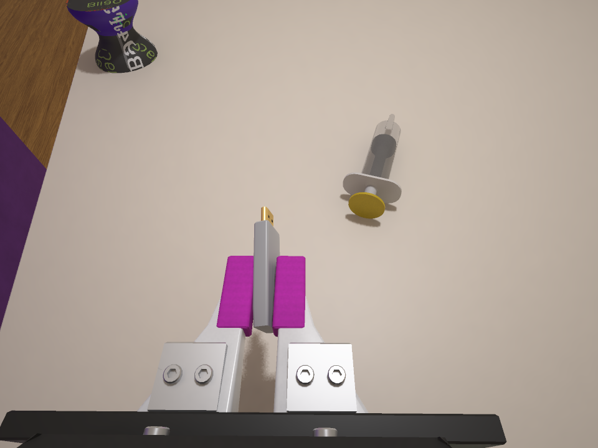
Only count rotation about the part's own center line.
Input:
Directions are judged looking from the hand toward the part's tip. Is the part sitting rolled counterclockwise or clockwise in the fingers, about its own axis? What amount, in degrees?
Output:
counterclockwise, 15°
